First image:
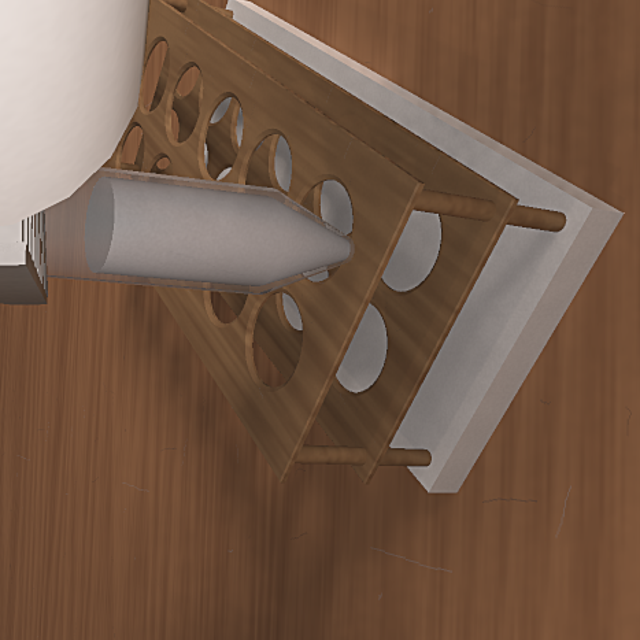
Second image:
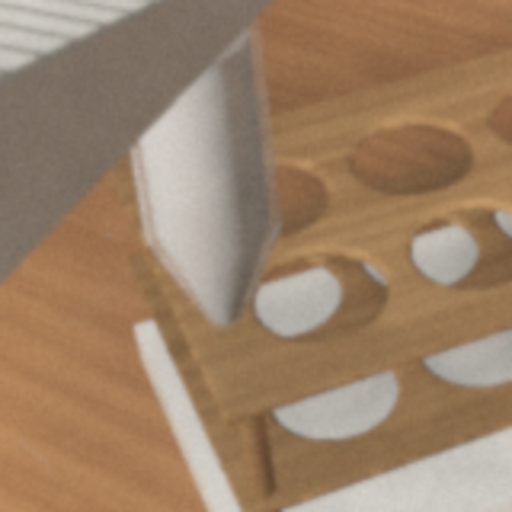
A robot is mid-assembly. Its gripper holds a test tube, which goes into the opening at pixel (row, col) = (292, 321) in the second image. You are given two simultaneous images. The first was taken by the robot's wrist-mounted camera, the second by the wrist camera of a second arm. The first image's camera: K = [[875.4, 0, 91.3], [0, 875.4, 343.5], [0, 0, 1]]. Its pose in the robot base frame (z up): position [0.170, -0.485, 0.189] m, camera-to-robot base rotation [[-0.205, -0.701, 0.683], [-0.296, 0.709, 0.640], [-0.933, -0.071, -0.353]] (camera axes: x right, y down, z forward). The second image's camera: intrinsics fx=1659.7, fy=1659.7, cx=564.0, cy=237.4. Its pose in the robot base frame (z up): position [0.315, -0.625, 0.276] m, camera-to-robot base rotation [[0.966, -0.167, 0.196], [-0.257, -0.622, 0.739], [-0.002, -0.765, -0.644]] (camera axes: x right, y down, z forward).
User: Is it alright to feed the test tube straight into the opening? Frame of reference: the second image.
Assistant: No. Swing the test tube's back end 2.9° closer to the camera, pivoting on its tip. Shift the test tube 18.4 mm right and 8.5 mm farther from the camera. Then slide it straight in.
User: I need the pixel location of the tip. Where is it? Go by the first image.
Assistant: [346, 250]
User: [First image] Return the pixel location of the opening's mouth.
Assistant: [317, 230]
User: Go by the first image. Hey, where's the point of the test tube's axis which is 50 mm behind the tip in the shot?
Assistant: [145, 229]
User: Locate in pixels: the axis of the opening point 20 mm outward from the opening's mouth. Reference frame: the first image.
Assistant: [249, 221]
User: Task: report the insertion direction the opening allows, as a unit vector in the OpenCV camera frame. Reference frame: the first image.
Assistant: [0.93, 0.07, 0.35]
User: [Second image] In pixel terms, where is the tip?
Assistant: [226, 318]
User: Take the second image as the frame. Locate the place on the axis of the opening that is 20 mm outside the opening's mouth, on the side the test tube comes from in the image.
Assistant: [311, 212]
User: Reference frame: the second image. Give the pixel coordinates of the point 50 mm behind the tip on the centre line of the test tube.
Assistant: [194, 90]
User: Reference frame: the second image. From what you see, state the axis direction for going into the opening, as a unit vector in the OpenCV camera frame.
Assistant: [0.00, 0.76, 0.64]
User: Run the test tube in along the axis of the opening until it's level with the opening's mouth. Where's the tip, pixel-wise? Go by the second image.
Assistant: [229, 336]
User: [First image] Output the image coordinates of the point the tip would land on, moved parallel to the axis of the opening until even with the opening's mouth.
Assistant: [363, 252]
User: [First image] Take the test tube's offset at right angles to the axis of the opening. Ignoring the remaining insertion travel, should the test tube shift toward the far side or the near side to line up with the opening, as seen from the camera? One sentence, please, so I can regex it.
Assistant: It should shift toward the far side.
